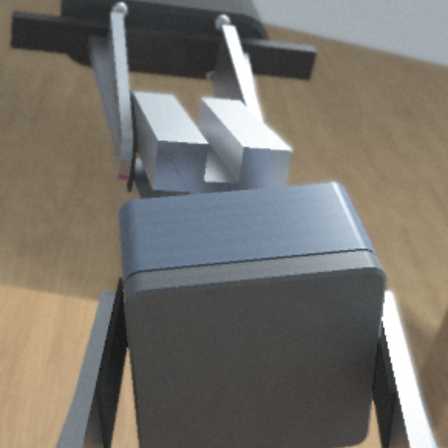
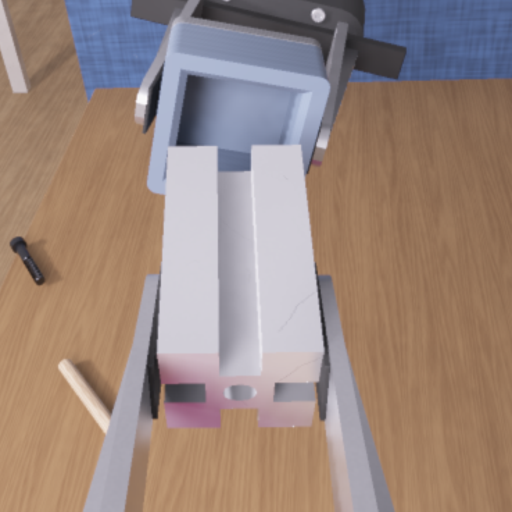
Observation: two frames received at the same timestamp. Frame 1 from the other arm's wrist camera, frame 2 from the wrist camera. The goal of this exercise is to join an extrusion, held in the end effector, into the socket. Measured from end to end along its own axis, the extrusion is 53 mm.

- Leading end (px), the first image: [217, 210]
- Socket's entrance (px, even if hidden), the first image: [235, 282]
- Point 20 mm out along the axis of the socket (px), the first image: [221, 225]
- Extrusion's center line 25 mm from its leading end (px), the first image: [198, 177]
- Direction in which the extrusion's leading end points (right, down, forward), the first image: [0.22, 0.32, -0.92]
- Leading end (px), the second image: [234, 190]
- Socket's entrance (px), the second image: [234, 138]
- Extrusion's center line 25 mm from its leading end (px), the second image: [236, 275]
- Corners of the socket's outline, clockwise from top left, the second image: [187, 77], [303, 97], [278, 193], [170, 176]
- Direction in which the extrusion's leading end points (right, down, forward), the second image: [0.00, -0.74, 0.67]
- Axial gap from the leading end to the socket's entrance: 25.8 mm
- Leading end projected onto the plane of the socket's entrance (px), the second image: [234, 138]
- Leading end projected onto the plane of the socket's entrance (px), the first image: [235, 282]

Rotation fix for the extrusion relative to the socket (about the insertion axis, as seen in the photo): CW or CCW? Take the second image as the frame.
CW

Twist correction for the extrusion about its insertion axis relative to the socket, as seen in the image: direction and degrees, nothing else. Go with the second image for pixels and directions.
clockwise 11°

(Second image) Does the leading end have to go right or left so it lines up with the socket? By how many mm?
0.0 mm

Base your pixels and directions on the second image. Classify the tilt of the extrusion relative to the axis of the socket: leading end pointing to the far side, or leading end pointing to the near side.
Near side

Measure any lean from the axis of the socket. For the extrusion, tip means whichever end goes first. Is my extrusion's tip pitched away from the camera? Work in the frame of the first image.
No.

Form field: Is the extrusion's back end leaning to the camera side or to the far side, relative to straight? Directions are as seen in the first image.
The back end leans 13° to the far side.
